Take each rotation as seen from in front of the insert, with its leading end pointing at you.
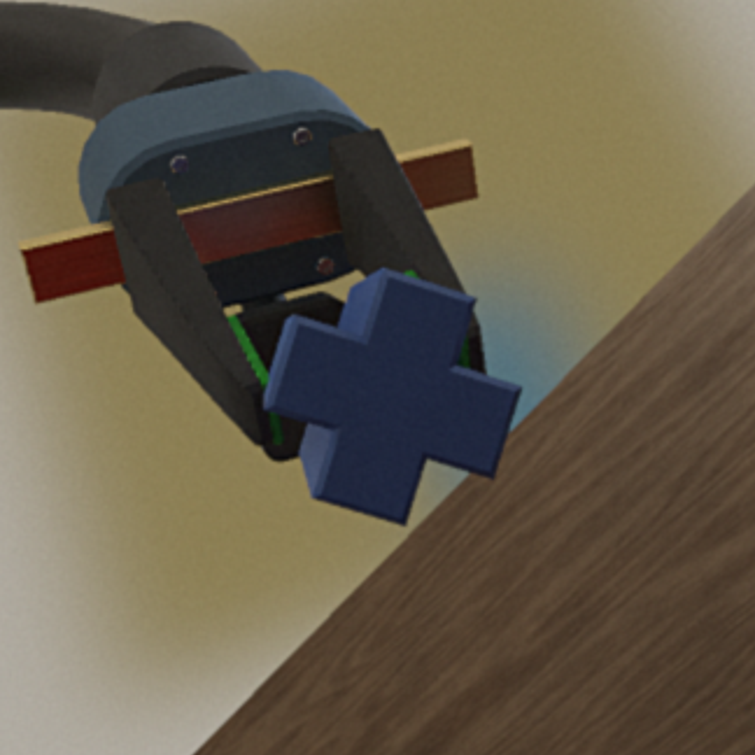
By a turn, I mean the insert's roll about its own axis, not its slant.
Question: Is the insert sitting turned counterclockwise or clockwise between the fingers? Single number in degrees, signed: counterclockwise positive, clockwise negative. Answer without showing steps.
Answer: -32
